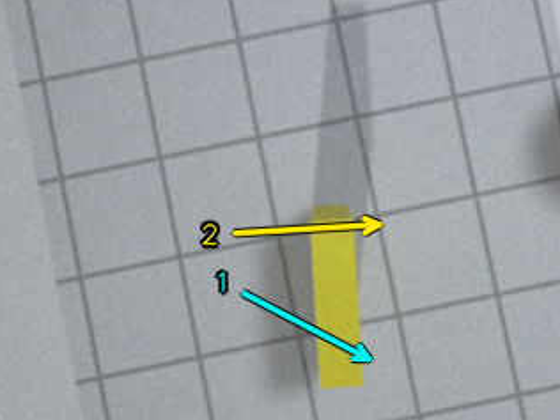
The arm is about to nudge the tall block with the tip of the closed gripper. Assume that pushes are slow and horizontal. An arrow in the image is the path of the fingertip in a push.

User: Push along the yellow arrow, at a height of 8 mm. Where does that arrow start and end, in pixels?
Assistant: From (235, 233) to (378, 224)

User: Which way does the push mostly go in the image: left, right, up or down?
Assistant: right

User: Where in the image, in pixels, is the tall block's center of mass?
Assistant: (334, 285)

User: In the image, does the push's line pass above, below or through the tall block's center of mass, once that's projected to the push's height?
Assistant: Above it

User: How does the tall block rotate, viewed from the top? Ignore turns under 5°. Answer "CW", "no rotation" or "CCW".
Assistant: CW
